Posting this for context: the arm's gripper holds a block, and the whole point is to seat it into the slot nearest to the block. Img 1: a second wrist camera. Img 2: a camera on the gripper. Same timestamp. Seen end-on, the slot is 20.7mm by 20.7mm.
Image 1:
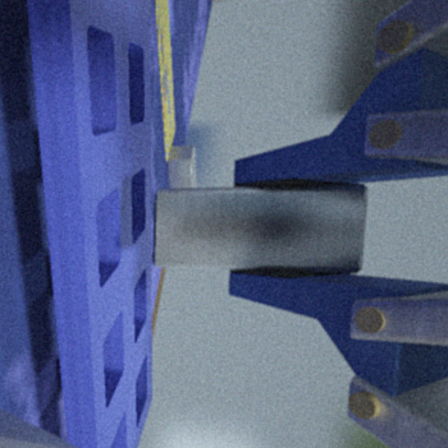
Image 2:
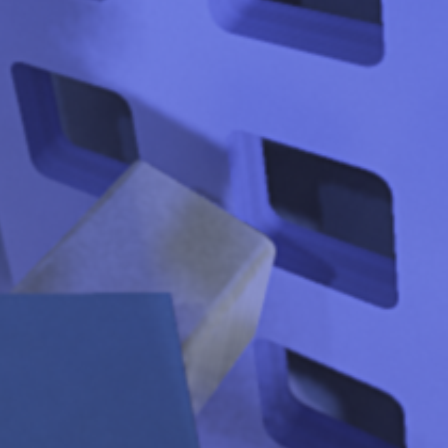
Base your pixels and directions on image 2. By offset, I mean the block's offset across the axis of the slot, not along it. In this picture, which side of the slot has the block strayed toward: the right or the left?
It has strayed toward the left.
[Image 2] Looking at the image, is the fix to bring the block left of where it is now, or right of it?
The fix is to bring it right.
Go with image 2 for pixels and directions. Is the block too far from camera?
Yes
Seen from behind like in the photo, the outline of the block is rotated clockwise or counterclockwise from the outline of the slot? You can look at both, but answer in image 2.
clockwise
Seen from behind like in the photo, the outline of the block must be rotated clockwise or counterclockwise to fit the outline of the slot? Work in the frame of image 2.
counterclockwise
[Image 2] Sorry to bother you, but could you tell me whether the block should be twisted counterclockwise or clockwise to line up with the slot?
Counterclockwise
